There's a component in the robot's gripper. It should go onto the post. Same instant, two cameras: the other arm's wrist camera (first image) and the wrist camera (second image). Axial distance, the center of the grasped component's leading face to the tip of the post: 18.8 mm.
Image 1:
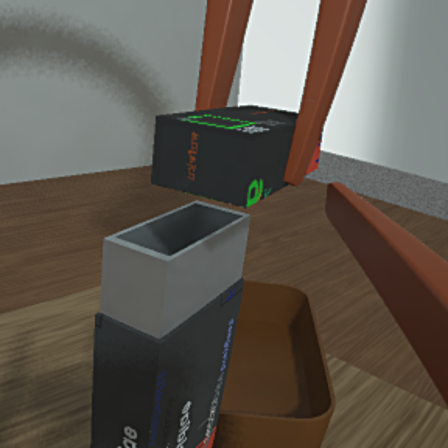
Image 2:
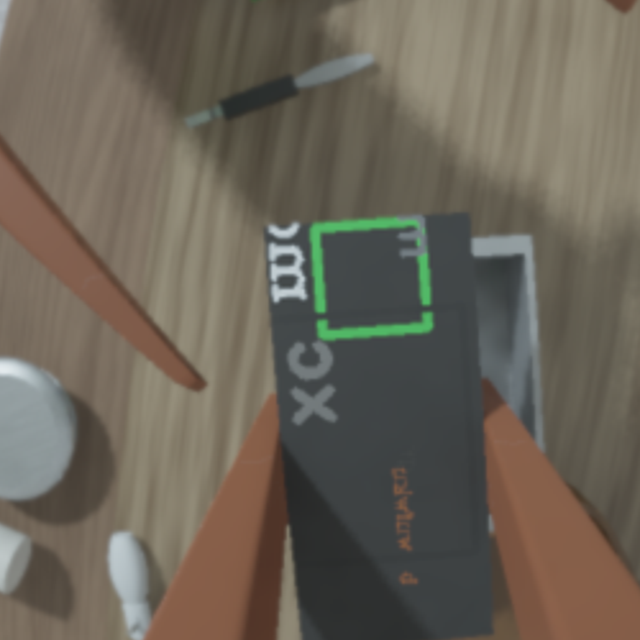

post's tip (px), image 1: (184, 225)
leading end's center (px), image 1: (245, 175)
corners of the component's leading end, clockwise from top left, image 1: (150, 184), (245, 154), (317, 169), (246, 209)
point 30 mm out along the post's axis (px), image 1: (194, 125)
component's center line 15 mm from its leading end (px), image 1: (252, 121)
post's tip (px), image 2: (480, 388)
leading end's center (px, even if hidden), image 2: (381, 420)
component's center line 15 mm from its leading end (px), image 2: (382, 439)
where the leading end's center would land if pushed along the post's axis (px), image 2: (379, 402)
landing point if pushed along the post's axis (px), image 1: (237, 239)
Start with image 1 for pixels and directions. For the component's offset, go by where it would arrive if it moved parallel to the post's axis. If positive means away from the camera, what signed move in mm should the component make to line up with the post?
+7 mm
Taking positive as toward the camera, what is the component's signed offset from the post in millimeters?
+7 mm
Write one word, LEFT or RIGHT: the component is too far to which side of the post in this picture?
RIGHT
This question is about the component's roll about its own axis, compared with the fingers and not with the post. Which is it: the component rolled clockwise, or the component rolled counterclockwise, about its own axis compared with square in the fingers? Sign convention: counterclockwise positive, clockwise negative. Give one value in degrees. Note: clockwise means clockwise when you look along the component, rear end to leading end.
0.0
